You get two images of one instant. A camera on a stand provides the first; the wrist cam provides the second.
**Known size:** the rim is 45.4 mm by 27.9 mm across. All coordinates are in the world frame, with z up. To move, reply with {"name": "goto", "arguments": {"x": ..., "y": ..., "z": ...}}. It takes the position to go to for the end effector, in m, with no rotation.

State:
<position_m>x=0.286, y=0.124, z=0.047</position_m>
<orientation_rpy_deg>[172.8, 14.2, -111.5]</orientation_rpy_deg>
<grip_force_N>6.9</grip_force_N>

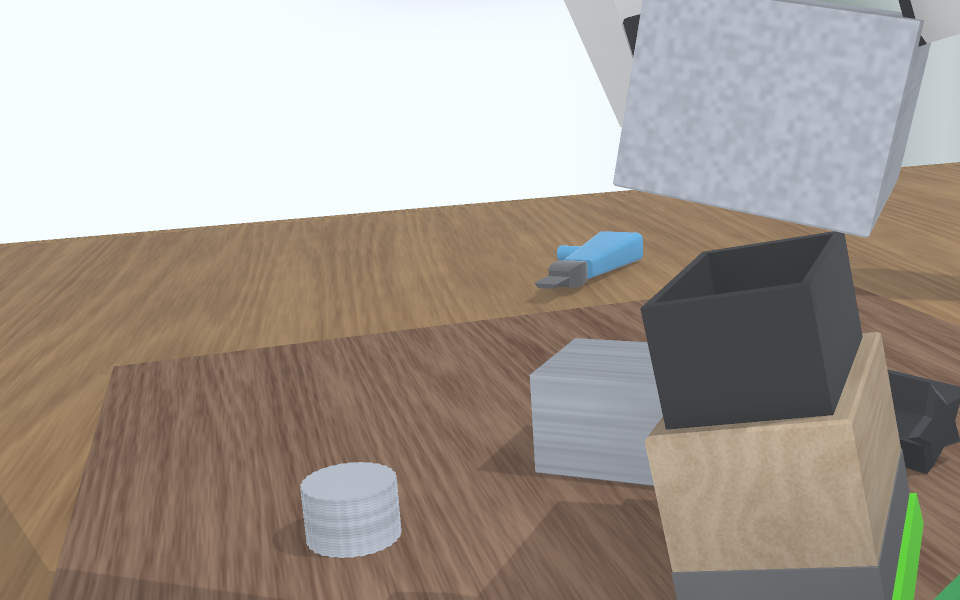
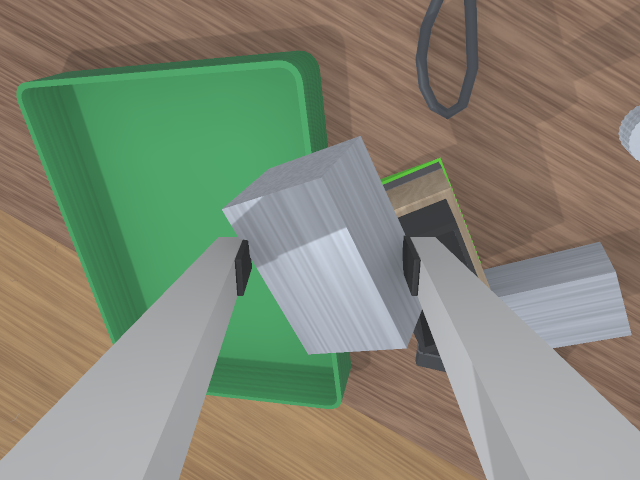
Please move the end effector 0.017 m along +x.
{"name": "goto", "arguments": {"x": 0.303, "y": 0.124, "z": 0.047}}
